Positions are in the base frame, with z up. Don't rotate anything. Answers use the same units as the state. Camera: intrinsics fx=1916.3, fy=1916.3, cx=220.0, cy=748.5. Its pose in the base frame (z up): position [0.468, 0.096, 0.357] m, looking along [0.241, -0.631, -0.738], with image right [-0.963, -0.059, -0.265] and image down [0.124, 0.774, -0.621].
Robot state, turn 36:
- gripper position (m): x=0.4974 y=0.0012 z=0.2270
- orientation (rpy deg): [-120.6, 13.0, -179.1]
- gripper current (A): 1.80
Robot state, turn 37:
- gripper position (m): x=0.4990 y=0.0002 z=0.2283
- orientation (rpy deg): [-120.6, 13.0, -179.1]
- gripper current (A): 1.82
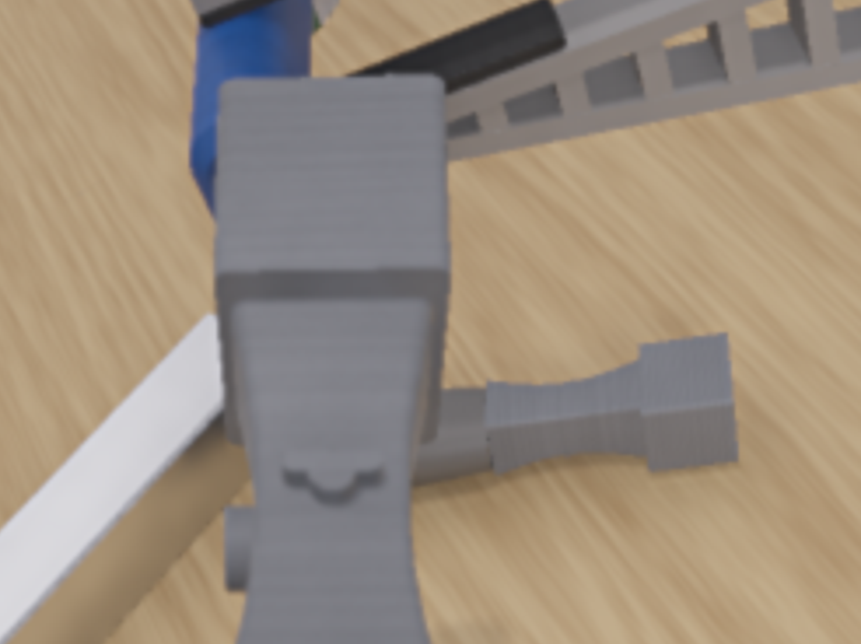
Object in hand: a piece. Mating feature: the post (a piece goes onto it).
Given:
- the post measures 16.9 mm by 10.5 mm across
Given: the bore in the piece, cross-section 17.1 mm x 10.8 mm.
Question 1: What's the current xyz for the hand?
x=0.4990 y=0.0002 z=0.2283

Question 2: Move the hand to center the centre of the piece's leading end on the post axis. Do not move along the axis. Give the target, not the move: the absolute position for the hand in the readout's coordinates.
x=0.5083 y=0.0000 z=0.2258

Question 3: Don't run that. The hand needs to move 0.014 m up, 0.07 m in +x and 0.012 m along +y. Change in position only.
x=0.0700 y=0.0120 z=0.0140

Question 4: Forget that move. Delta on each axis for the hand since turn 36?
x=0.0016 y=-0.0010 z=0.0013
